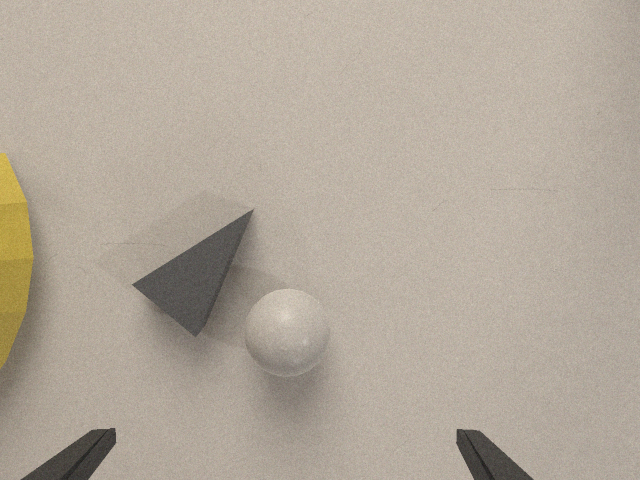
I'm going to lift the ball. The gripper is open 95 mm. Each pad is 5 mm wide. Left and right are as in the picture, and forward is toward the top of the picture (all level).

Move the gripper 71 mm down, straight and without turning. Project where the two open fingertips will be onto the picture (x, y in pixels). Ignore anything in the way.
(182, 350) and (412, 350)

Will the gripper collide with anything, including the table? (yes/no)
no

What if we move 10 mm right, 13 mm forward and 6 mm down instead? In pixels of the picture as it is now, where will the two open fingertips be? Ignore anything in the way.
(156, 381) and (487, 382)

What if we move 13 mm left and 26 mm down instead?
(107, 395) and (396, 396)

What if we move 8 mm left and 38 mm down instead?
(134, 382) and (406, 382)
